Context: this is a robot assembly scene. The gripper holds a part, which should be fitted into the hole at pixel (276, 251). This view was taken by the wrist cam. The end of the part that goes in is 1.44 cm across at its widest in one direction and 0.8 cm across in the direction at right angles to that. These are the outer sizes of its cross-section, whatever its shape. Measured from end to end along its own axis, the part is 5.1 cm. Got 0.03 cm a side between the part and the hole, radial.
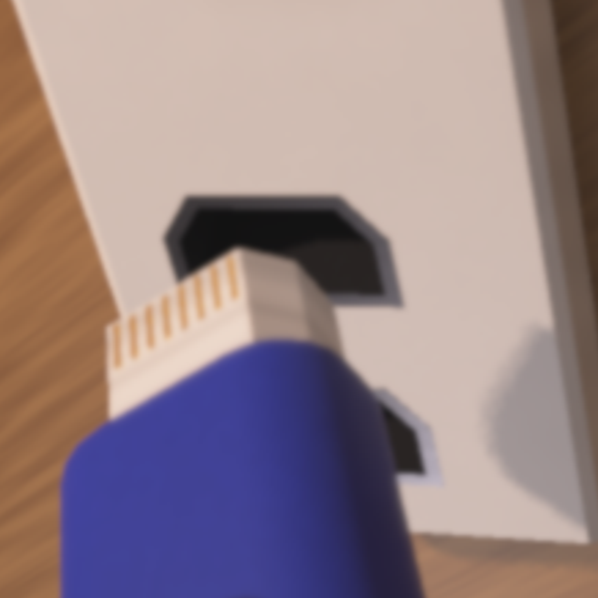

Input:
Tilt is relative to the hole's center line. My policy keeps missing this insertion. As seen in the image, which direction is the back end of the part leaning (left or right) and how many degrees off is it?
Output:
Right, 18 degrees
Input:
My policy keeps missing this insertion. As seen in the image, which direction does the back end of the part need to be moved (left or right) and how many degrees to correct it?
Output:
Left, 18 degrees
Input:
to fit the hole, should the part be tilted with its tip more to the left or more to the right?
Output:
right
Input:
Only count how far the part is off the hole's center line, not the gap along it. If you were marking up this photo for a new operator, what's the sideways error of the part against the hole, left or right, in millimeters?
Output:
Left, 3 mm
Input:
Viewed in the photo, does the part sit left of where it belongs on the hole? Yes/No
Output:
Yes
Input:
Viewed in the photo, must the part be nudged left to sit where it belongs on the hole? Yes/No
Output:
No
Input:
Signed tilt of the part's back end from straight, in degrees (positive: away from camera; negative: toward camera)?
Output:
-8°
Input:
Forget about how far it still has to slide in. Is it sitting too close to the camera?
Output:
Yes
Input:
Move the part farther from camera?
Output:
Yes
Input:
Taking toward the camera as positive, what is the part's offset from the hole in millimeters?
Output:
6 mm
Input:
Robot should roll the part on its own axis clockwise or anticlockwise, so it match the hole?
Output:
clockwise
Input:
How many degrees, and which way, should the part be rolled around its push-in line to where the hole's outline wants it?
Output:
21° clockwise.
